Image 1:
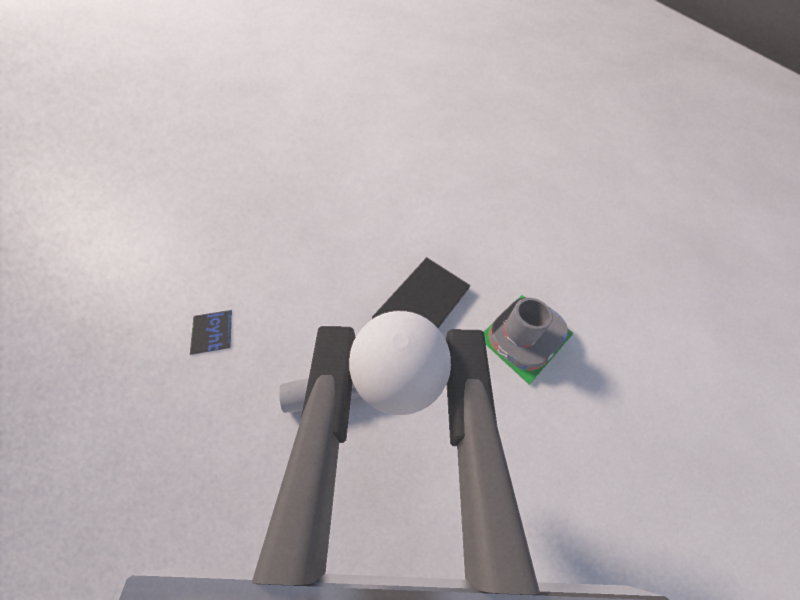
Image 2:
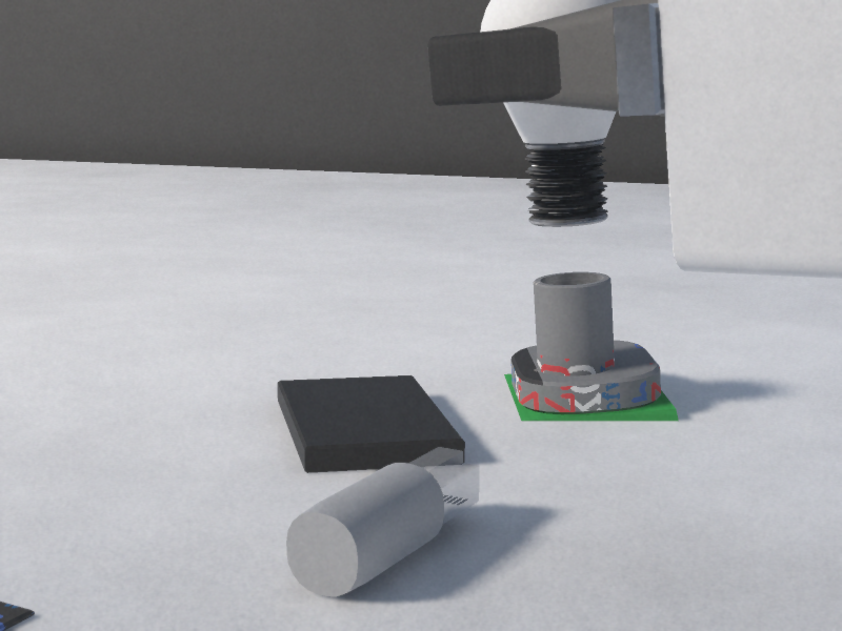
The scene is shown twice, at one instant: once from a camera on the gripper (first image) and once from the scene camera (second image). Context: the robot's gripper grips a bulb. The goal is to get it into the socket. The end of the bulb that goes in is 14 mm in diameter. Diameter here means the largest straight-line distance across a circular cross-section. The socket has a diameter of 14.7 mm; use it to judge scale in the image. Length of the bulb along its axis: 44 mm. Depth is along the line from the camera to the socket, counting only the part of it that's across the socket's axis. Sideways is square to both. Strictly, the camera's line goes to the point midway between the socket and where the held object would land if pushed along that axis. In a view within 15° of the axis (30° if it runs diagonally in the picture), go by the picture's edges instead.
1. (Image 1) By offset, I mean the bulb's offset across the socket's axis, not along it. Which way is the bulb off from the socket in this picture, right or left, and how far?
Left, 32.3 mm

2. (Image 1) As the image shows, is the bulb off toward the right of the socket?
No

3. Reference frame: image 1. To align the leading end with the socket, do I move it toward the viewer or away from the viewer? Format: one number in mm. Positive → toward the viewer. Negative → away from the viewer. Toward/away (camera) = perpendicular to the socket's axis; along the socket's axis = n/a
-74.1
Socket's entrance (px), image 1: [533, 312]
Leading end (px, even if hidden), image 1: [399, 394]
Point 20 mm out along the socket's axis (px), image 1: [549, 290]
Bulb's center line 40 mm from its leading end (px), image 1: [400, 346]
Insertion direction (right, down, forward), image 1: [0.00, 0.56, 0.83]
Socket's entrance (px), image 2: [571, 278]
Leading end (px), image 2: [568, 221]
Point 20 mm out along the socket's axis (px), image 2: [567, 193]
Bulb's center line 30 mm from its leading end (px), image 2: [560, 43]
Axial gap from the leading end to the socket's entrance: 25.6 mm
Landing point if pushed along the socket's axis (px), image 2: [575, 365]
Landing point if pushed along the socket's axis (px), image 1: [398, 412]
